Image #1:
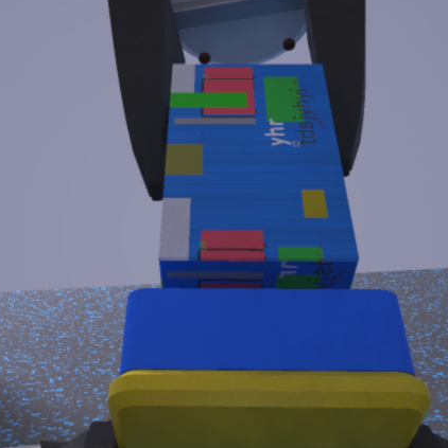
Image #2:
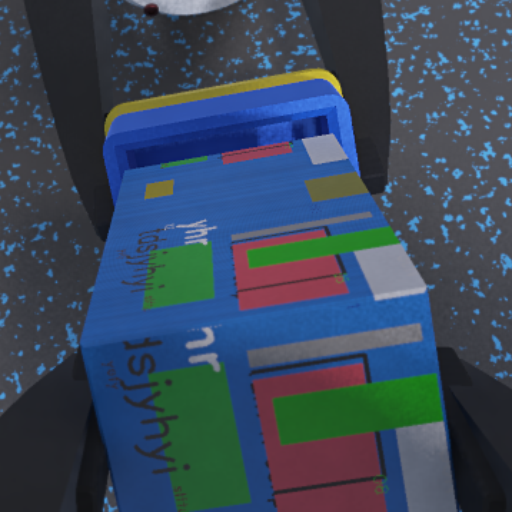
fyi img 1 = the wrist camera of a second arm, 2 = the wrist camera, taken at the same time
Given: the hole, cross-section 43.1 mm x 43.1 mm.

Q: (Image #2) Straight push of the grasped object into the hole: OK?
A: Yes. It's lined up and straight, so push it straight in.
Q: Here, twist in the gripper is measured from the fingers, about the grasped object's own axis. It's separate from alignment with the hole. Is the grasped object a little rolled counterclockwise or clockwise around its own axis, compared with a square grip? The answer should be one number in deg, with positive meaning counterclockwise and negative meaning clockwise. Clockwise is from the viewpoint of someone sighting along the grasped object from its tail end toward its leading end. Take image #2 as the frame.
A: +10.7
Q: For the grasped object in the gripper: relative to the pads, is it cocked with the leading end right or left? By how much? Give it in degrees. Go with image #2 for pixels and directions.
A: 0.0°
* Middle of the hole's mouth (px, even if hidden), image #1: (255, 359)
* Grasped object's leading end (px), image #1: (253, 316)
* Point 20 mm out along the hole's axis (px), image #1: (251, 286)
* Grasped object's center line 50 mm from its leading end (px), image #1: (246, 168)
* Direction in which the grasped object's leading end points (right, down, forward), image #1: [-0.02, 0.75, -0.66]
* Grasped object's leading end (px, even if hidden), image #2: (246, 249)
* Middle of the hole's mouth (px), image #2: (243, 231)
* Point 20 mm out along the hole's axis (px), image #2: (249, 269)
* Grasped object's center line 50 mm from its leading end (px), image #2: (266, 381)
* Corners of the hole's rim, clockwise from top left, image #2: (125, 153), (327, 116), (358, 306), (164, 338)
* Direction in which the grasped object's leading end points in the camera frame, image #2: [0.04, -0.20, 0.98]
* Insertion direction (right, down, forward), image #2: [0.04, -0.20, 0.98]
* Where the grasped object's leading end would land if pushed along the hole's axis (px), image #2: (242, 229)
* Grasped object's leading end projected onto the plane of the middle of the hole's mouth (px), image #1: (255, 358)
